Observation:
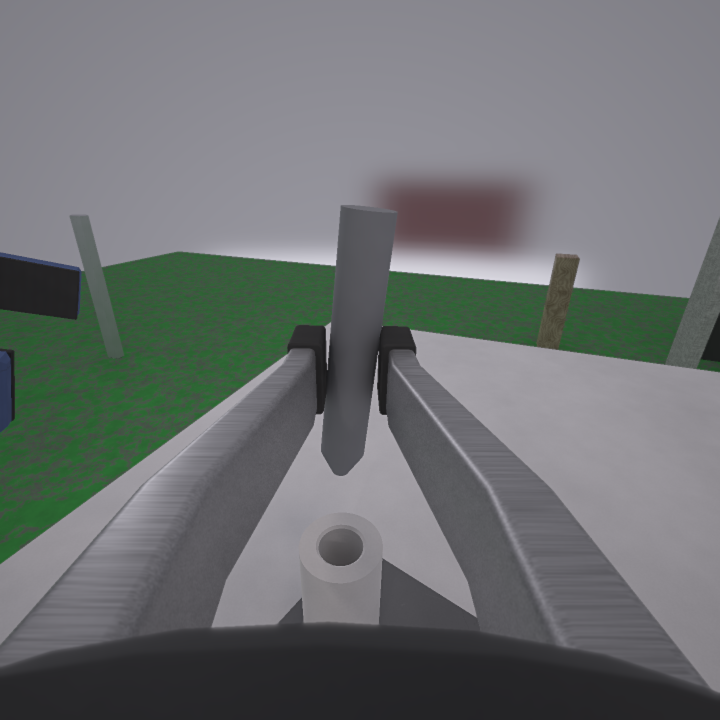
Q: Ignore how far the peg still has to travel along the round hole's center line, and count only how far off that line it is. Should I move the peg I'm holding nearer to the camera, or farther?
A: I should move it nearer.
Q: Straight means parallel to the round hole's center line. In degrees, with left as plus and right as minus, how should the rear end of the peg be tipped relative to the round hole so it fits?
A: +5°
